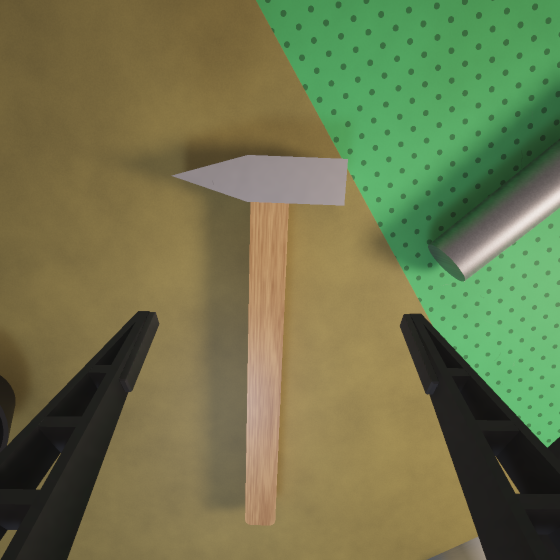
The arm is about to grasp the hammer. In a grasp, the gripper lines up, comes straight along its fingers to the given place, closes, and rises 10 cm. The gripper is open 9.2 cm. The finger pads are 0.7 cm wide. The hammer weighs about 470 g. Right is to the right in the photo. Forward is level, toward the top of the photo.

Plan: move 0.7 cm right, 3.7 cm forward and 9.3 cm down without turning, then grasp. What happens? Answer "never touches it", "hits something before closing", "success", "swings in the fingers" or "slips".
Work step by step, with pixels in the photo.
Open fingertips: (218, 211) and (364, 213)
Their height above the table: 1.2 cm
Way in: clear.
The fingers overlap it by 1.0 cm from their tips.
Width at the pads: 2.3 cm
Once gripped, the pads press on it head-on.
Weight: about 470 g
Center of mass: (274, 212)
The pads can hold that.
Answer: success
